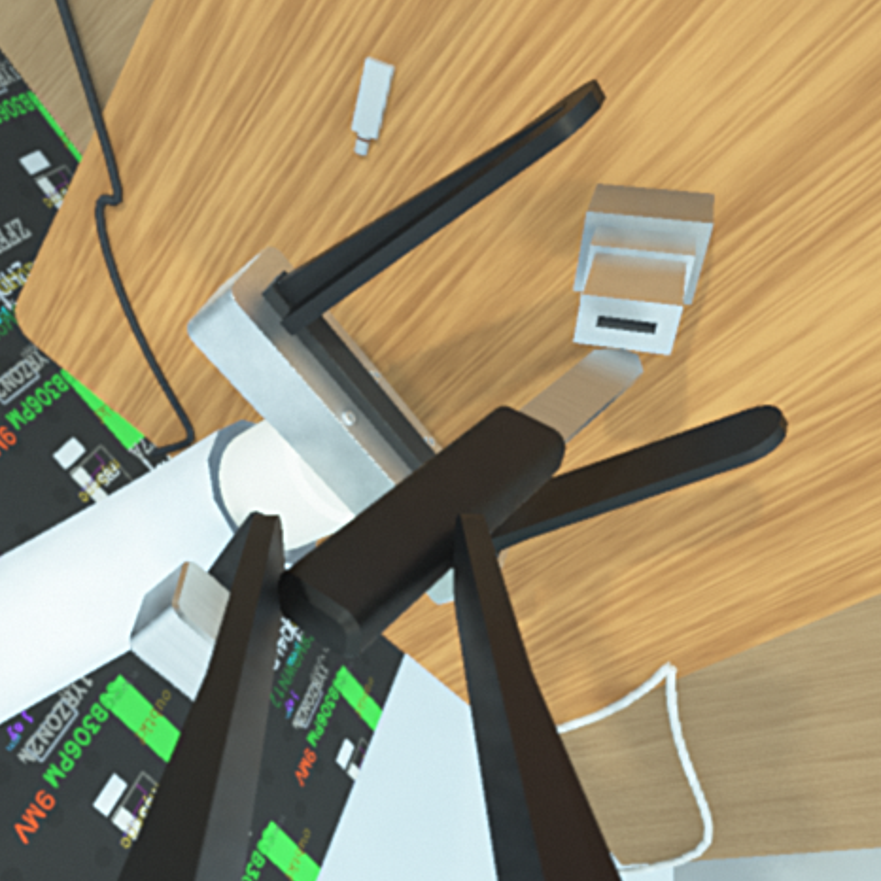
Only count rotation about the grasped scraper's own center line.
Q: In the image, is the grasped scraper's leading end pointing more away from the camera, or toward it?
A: away
